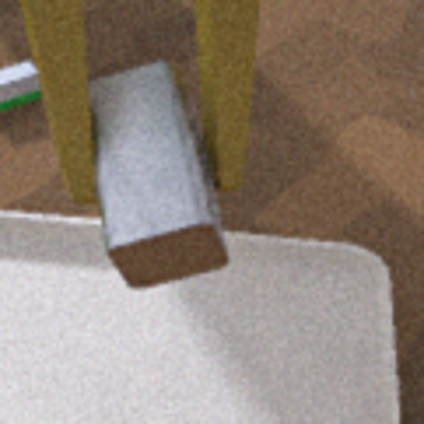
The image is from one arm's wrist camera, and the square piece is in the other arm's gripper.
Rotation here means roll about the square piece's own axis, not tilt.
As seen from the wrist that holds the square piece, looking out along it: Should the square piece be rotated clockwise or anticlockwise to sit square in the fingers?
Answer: anticlockwise

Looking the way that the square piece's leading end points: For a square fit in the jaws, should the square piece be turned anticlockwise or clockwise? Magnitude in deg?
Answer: anticlockwise, 20.6°
